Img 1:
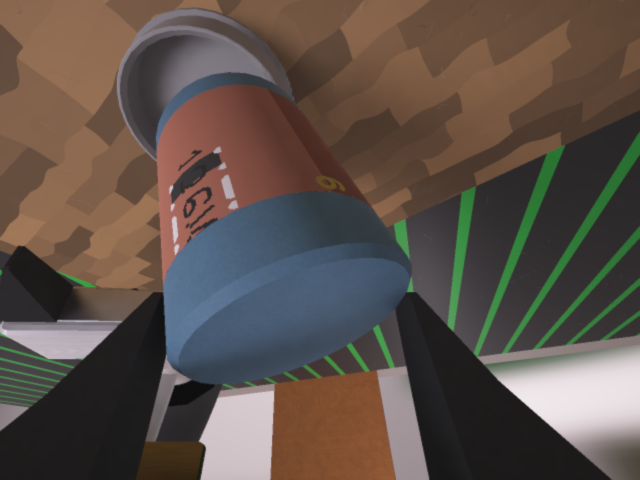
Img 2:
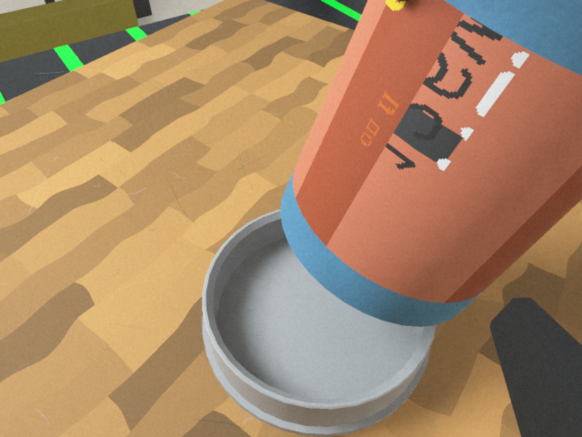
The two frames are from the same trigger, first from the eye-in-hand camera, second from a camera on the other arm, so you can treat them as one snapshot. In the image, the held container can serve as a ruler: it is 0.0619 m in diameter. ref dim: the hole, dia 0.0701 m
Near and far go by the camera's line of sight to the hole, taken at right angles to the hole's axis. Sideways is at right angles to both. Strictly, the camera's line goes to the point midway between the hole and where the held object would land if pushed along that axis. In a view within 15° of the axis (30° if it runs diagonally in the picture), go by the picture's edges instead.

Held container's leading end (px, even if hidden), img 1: (238, 150)
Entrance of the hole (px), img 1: (209, 125)
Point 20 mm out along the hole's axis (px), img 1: (200, 149)
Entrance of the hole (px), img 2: (319, 288)
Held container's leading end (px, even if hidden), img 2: (375, 238)
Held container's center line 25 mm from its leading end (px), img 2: (418, 176)
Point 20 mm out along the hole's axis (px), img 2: (323, 250)
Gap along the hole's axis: 20.8 mm
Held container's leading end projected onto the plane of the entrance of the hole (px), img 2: (365, 278)
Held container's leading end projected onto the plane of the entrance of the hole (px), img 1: (244, 126)
